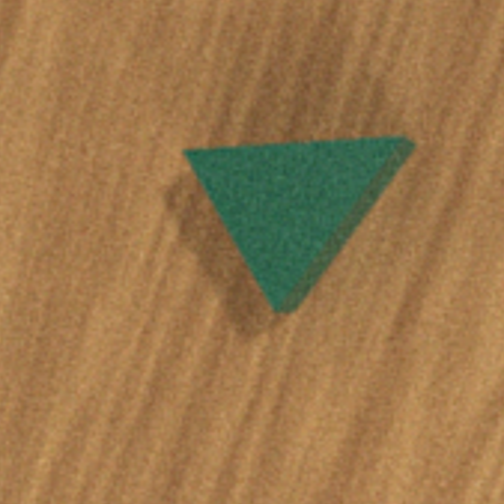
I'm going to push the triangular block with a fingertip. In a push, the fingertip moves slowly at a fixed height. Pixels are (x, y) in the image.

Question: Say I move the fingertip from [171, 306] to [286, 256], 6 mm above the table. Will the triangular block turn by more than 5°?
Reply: Yes.
